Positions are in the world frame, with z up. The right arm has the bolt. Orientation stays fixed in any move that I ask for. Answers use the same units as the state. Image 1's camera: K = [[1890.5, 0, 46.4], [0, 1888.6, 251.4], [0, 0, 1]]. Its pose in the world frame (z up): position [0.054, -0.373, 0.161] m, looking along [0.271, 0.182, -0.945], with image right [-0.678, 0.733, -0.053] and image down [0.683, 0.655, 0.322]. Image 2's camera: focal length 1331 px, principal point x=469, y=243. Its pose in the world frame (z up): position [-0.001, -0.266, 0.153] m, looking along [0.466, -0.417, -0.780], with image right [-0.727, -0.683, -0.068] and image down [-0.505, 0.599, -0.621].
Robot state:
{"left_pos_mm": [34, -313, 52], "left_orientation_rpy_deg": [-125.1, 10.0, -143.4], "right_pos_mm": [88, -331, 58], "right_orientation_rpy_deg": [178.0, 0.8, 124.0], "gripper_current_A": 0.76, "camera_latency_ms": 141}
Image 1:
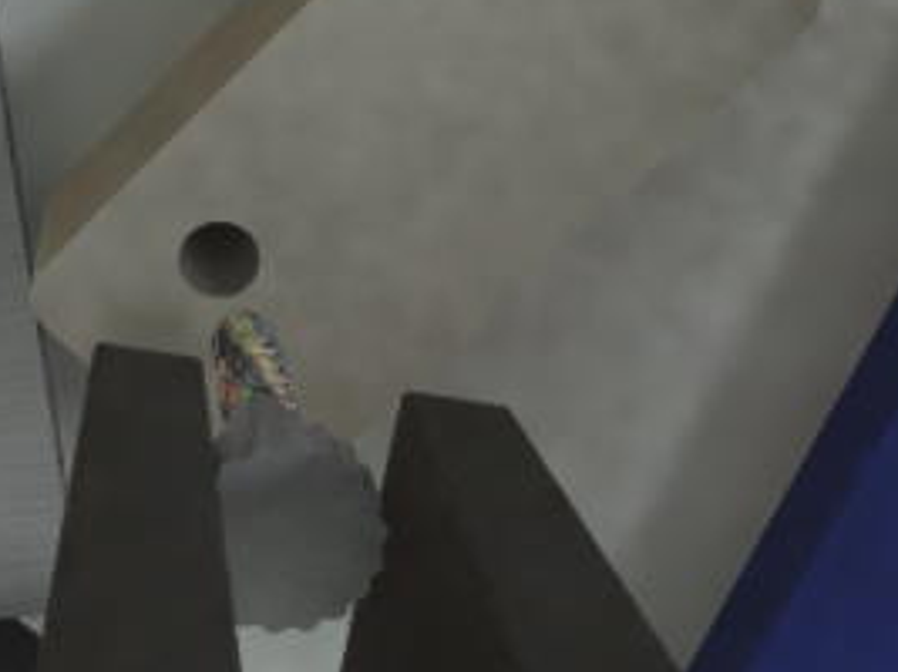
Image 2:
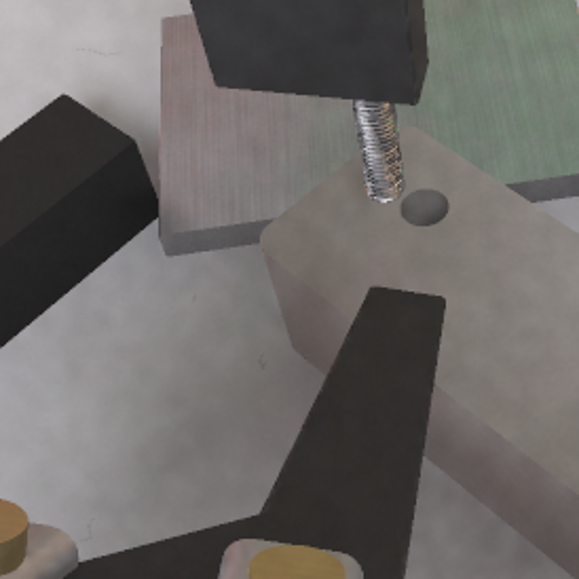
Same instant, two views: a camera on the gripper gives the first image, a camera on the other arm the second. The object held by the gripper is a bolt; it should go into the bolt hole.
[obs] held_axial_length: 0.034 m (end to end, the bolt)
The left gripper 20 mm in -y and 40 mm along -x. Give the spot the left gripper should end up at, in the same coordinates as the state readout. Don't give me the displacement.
[-6, -333, 52]
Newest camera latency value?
141 ms
